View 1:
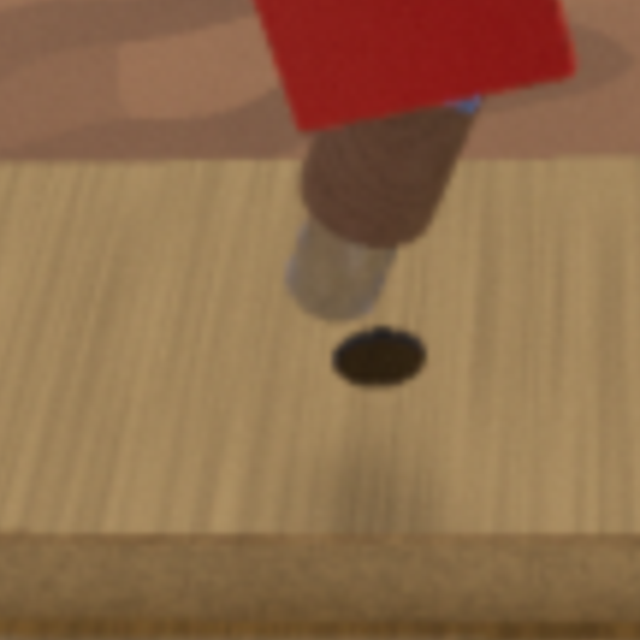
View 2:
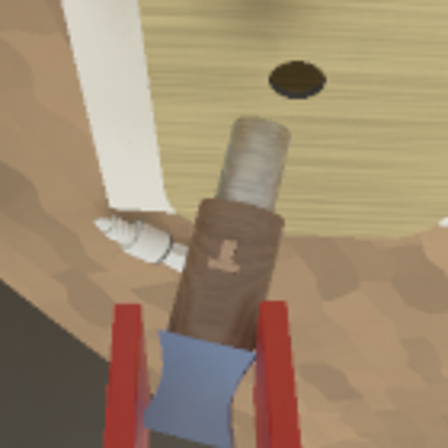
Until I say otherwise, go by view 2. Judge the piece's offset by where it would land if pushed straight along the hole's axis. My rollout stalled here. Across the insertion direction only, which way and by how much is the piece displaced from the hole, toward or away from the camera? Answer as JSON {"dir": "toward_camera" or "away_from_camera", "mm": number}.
{"dir": "toward_camera", "mm": 3.3}
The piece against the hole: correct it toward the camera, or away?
away
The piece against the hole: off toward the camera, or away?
toward the camera
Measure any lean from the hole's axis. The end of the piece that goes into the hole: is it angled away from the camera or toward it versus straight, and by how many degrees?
Toward the camera, 20°
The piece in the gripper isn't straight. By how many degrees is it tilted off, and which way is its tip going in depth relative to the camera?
20°, tip toward the camera
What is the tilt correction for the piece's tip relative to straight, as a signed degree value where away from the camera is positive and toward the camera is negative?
+20°
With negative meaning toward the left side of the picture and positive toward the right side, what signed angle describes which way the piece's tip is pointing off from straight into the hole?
+10°
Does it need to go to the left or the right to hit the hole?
right
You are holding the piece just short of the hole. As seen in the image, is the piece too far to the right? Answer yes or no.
No
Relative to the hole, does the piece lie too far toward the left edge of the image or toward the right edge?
It lies too far toward the left edge.
